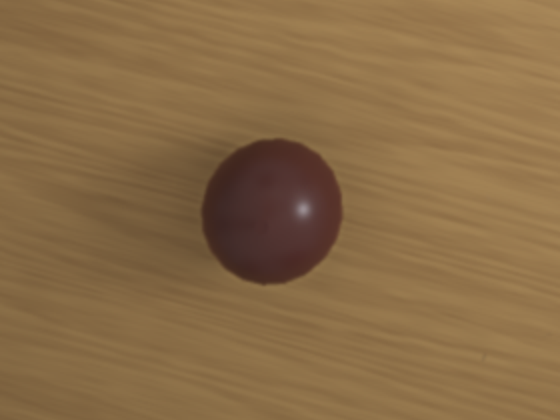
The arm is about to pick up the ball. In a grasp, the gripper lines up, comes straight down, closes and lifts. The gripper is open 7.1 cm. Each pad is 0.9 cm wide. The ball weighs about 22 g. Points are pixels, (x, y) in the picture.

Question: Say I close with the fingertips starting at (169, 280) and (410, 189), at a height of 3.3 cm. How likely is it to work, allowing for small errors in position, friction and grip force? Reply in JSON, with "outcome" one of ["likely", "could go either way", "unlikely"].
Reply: {"outcome": "could go either way"}
